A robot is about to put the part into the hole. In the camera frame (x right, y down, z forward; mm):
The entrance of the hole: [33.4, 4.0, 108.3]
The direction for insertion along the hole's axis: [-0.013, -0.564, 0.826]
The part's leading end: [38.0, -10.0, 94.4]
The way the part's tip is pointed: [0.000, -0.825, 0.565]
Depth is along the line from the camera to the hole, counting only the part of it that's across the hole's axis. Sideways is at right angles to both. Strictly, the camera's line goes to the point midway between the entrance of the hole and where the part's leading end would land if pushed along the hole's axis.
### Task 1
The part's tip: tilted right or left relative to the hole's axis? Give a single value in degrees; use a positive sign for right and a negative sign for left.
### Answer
12
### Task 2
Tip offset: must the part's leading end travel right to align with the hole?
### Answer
no
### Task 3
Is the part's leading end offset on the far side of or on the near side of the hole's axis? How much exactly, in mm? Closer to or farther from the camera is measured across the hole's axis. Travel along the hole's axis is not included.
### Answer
13.6 mm to the near side
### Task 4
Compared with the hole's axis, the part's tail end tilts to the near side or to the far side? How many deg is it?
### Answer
18 degrees to the far side
